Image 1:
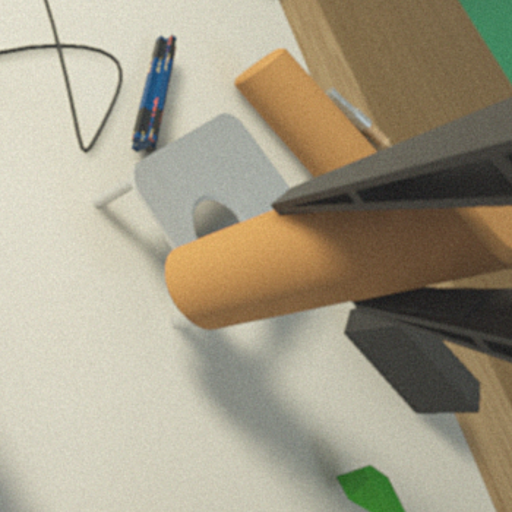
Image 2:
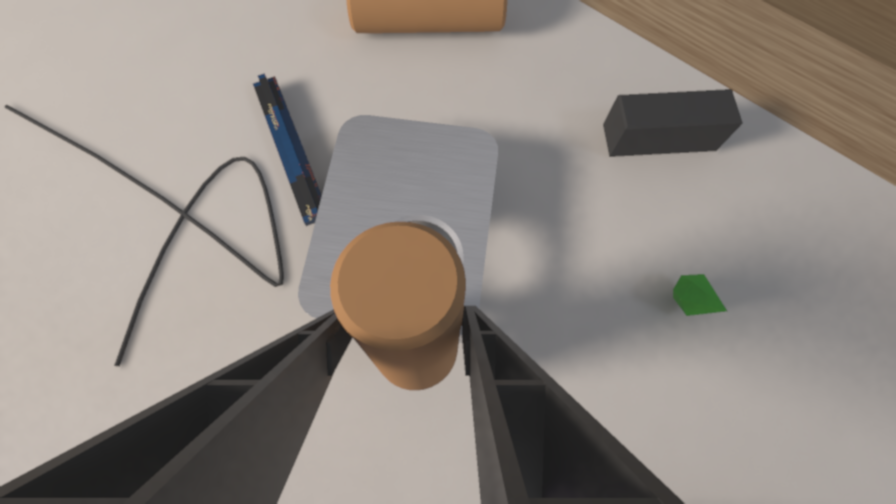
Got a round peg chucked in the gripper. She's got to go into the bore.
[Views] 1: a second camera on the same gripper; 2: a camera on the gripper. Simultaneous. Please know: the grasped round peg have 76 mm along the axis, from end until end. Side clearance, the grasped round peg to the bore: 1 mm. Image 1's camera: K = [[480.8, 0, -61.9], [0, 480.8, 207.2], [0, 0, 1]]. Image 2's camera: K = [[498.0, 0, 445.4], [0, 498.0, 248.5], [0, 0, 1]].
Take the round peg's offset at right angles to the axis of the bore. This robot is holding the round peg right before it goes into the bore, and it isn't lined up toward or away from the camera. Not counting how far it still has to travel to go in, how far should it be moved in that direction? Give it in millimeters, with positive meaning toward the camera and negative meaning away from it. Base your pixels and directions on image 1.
-32 mm

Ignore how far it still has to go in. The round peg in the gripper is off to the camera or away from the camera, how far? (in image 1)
To the camera, 32 mm.

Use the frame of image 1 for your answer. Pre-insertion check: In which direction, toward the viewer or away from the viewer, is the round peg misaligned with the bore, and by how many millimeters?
Toward the viewer, 32 mm

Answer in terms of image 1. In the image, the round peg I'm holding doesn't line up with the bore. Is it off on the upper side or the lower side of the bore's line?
lower

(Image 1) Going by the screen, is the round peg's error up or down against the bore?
The error is down on the screen.

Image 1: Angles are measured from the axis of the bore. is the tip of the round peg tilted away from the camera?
no
